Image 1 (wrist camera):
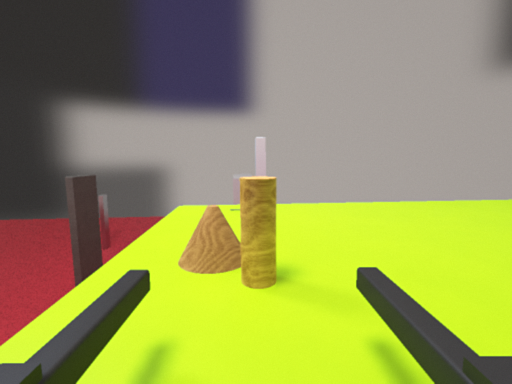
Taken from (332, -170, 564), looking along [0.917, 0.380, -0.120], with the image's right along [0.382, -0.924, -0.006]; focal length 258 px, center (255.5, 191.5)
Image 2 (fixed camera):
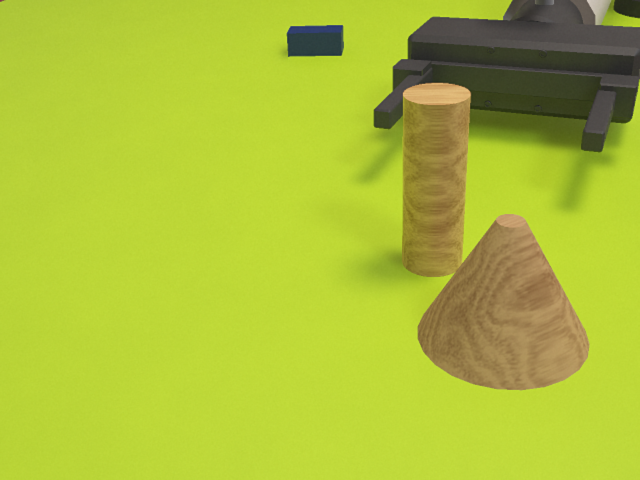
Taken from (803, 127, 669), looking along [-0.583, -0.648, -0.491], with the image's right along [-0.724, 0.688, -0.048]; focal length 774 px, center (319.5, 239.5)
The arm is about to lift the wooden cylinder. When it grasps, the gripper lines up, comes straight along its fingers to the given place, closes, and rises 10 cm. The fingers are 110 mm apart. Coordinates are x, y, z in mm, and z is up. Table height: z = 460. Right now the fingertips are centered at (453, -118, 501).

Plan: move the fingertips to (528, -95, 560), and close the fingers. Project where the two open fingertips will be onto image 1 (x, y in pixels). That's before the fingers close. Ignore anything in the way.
(194, 166) and (330, 166)

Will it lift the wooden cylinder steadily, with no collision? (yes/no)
no

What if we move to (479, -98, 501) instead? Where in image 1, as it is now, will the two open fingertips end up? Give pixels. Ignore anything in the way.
(156, 257) and (323, 256)

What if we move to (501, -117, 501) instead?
(199, 250) and (354, 249)

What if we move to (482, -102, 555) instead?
(160, 175) and (333, 174)

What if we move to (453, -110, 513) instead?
(137, 255) and (339, 253)
